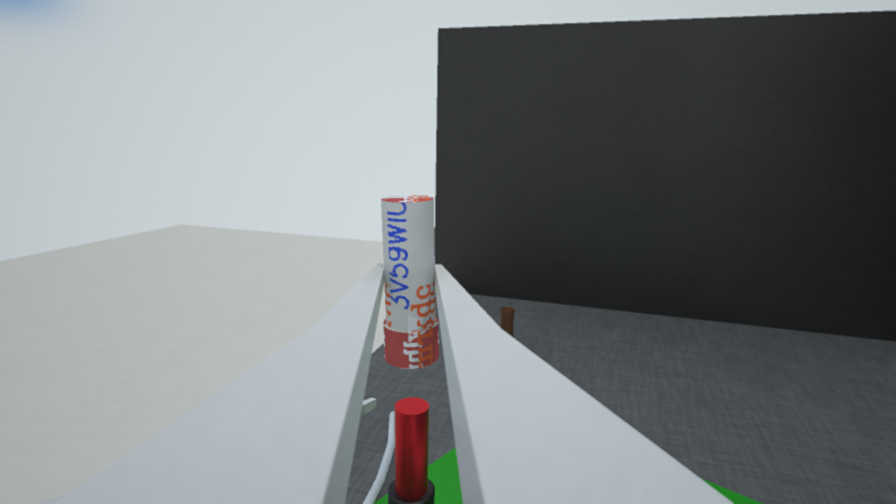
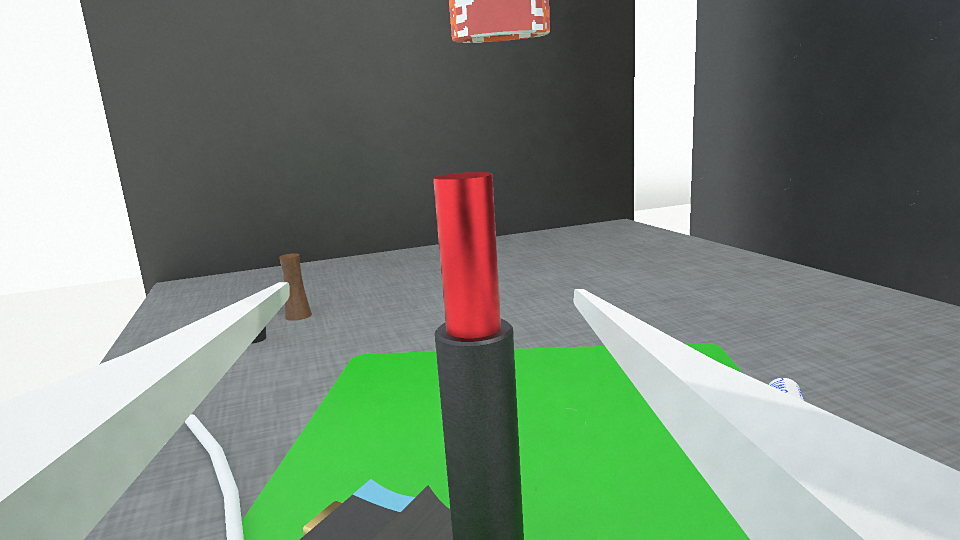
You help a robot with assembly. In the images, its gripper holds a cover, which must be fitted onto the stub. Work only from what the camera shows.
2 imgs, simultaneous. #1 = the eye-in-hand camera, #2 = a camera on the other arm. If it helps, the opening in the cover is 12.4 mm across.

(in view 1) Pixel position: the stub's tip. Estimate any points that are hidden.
[411, 405]
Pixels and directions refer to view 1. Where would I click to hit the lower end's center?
[412, 356]
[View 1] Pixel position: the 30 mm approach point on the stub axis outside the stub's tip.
[412, 320]
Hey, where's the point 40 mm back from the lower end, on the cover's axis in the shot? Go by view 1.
[408, 226]
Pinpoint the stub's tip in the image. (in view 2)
[462, 175]
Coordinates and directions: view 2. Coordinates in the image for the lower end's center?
[500, 37]
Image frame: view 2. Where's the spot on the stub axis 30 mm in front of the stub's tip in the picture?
[450, 8]
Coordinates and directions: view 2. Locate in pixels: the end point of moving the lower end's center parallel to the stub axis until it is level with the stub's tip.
[508, 178]
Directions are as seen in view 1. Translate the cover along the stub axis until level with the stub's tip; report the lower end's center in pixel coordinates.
[411, 426]
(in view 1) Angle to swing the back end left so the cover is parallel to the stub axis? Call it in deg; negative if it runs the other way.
-2
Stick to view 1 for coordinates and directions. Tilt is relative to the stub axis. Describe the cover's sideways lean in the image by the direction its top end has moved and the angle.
Left, 2°
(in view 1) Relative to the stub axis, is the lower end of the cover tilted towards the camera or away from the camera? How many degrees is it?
away, 1 degree
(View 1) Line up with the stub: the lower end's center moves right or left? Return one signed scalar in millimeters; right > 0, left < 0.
+0.1
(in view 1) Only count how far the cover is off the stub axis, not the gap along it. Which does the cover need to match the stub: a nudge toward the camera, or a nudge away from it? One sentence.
It needs a nudge away from the camera.
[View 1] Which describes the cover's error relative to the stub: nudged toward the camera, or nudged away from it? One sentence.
It's nudged toward the camera.
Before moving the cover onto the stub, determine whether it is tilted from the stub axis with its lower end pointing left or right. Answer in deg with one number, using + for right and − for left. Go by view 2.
+1
